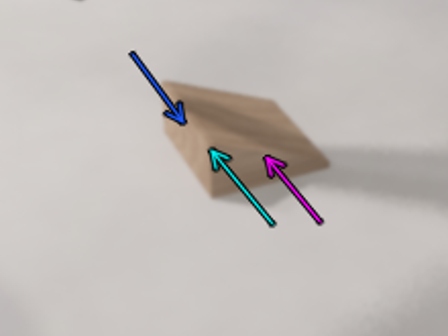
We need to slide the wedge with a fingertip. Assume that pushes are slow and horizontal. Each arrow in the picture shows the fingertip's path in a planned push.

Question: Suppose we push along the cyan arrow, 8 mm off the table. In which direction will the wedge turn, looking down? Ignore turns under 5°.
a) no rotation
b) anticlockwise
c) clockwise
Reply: c
